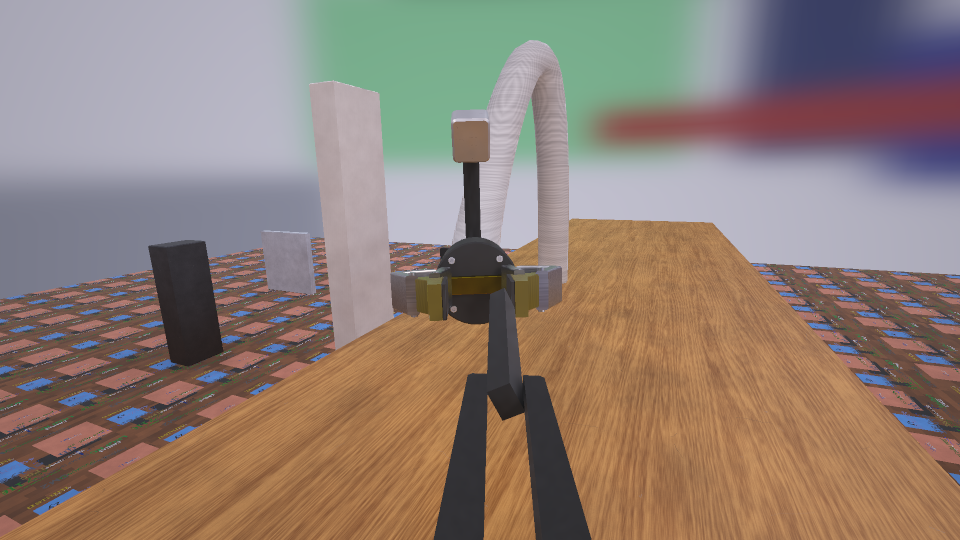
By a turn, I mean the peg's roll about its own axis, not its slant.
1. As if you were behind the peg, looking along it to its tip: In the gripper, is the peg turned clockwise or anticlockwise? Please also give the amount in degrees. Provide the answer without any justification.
Anticlockwise, 28°
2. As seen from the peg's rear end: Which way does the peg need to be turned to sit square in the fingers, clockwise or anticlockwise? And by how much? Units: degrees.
Clockwise, 28°
